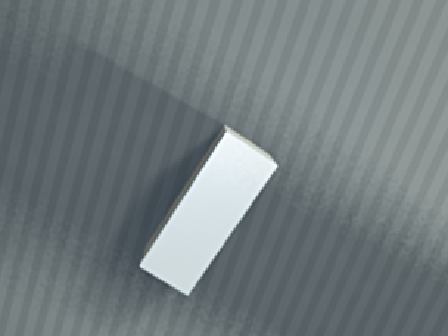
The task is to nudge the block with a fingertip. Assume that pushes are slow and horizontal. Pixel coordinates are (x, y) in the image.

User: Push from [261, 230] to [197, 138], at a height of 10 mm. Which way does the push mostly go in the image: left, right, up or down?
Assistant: up

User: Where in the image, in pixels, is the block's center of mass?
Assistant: [206, 208]

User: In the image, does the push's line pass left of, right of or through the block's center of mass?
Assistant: Right of it

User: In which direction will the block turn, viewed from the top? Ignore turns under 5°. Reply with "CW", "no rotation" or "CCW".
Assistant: CCW
